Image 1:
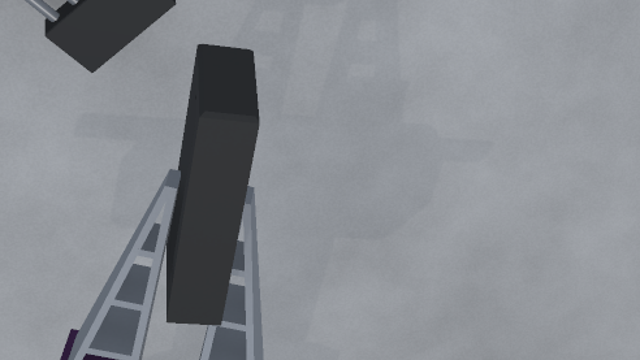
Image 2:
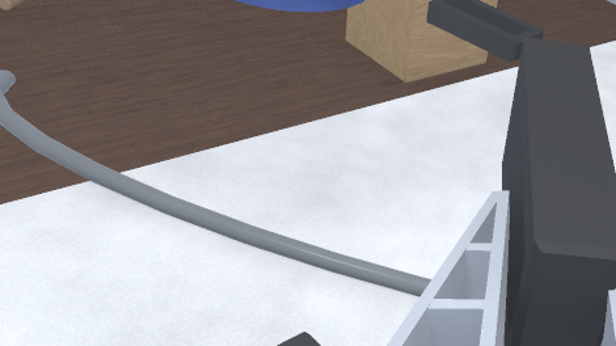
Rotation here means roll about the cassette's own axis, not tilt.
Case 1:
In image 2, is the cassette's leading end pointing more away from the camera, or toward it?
away
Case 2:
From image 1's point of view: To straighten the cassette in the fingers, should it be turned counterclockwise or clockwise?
clockwise
